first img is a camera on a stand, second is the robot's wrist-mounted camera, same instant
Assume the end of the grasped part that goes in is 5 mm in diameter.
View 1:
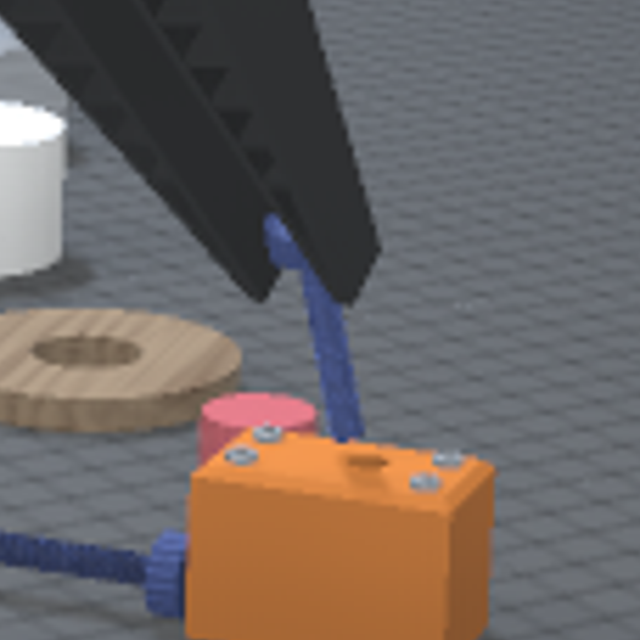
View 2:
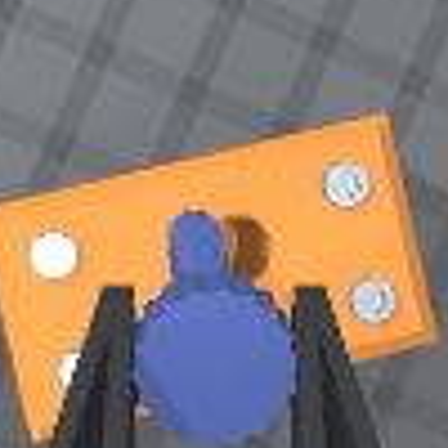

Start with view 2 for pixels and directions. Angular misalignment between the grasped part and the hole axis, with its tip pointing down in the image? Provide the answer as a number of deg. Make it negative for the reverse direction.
-15

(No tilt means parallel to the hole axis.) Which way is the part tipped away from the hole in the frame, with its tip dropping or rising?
rising

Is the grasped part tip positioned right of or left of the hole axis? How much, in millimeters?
left, 4.4 mm

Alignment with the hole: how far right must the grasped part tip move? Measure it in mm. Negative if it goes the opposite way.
4.4

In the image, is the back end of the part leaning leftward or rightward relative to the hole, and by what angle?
Leftward, 5°

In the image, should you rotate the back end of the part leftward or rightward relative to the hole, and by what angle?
Rightward, 5°

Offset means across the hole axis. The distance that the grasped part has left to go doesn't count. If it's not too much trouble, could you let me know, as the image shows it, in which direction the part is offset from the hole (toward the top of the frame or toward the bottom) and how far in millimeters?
Toward the top of the frame, 1.3 mm

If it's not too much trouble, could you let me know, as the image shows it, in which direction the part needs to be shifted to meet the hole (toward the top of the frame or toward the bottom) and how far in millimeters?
Toward the bottom of the frame, 1.3 mm
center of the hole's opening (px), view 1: (368, 460)
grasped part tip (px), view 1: (348, 434)
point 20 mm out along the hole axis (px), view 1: (375, 323)
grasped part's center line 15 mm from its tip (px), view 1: (330, 340)
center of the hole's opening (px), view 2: (240, 249)
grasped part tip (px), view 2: (194, 235)
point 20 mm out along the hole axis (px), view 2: (277, 255)
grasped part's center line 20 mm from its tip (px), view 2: (206, 307)
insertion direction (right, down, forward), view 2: [-0.14, -0.07, 0.99]
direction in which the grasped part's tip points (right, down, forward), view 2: [-0.05, -0.33, 0.94]
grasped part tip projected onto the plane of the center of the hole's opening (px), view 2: (191, 234)
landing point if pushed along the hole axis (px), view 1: (347, 452)

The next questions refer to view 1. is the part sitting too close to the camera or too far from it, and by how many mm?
too far from the camera, 3.4 mm

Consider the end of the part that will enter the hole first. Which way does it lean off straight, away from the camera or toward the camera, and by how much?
Away from the camera, 11°

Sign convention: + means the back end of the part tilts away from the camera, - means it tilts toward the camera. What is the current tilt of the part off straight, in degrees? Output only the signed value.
-11
